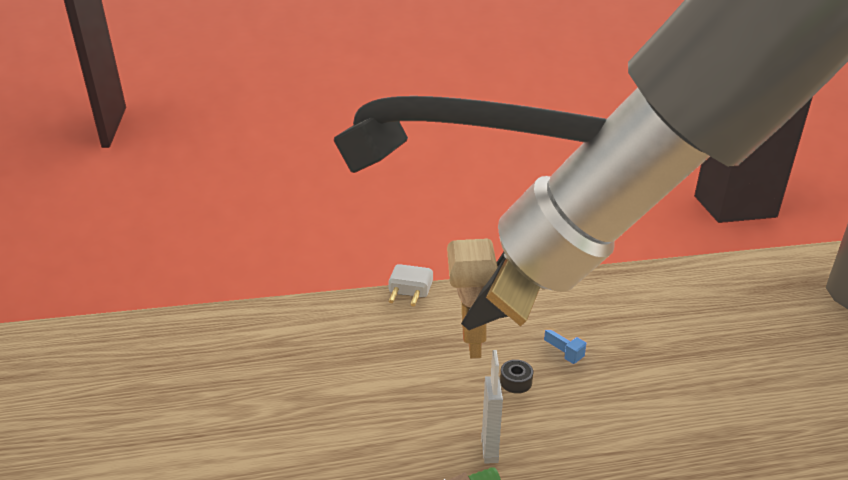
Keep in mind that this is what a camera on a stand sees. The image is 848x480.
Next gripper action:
Tilt the grasped workpiece's top 4° right and 6° closer to the camera, pivoting on its lower end. Move the grasped workpiece 13.3 mm right and 3.7 mm closer to the camera. Then push it straight on.
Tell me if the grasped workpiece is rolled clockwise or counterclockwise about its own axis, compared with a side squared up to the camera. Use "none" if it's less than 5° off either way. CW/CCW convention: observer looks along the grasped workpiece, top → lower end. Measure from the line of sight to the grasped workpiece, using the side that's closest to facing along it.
none
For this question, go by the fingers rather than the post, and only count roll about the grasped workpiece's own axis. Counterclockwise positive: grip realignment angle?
-20°
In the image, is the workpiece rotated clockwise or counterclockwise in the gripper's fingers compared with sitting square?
counterclockwise
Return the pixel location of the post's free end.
(495, 357)
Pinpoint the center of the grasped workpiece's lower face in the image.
(474, 349)
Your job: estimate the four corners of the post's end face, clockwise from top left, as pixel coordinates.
(493, 350), (495, 349), (498, 364), (495, 364)
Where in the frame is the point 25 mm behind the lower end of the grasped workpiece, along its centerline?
(473, 316)
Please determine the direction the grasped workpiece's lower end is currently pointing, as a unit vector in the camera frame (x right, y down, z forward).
[0.05, 0.89, 0.45]
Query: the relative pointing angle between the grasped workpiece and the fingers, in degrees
40
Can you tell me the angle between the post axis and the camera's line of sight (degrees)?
48
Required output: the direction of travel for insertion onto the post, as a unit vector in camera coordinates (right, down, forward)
[-0.01, 0.84, 0.54]
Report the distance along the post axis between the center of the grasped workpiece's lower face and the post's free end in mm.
1.8 mm
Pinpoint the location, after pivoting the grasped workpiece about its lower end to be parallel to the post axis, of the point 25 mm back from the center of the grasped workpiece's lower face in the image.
(476, 318)
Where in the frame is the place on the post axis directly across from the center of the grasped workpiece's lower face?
(495, 355)
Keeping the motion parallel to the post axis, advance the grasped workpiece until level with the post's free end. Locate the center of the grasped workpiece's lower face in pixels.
(474, 351)
